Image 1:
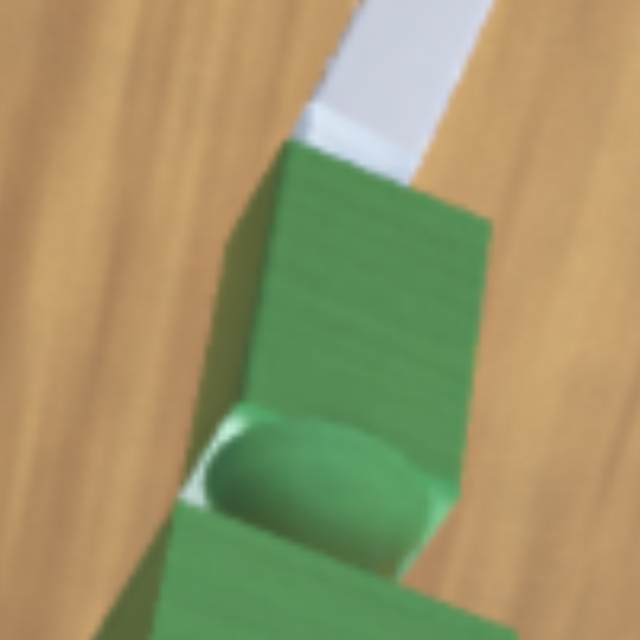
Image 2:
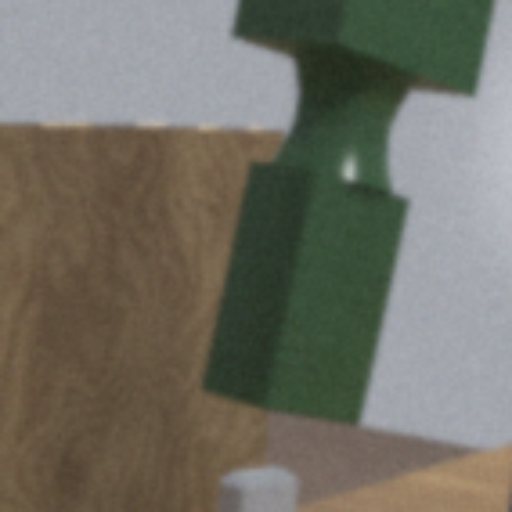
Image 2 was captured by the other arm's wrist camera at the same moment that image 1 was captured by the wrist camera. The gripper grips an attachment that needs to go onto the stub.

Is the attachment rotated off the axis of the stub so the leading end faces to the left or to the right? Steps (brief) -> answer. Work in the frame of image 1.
Leading end at (358, 231)
20 mm back along its center line: (321, 473)
If it were straight, that would be at (263, 437)
The difference has a component of 67.5 px to the right
At about 18.39 px/mm, that's 67.5 / 18.39 = 3.7 mm
Its back end leans asin(3.7 / 20) = 11° that way, so its leading end points to the left
So: Left
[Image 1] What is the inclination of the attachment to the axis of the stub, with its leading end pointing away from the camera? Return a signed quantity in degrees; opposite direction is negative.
-3
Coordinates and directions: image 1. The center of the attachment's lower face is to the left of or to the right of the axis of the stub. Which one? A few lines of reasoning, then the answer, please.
Leading end at (358, 231), stub at (350, 158)
Gap along the axis ≈ 5.8 mm
Pushed straight on, it lands at (384, 176)
Its miss has a component of 38.0 px to the right
Scale that way ≈ 17.0 px/mm
Offset = 38.0 / 17.0 = 2.2 mm
So: Right
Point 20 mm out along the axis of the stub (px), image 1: (256, 355)
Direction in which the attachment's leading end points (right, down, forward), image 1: [0.16, -0.79, 0.59]
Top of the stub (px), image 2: (259, 471)
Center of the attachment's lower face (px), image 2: (280, 408)
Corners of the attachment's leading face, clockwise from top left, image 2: (196, 390), (295, 406), (362, 427), (264, 410)
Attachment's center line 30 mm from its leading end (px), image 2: (348, 97)
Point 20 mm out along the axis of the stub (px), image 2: (272, 258)
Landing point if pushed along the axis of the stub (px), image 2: (276, 469)
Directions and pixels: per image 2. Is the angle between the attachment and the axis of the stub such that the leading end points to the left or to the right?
Left
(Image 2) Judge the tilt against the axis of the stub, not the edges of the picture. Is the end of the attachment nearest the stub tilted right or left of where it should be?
left
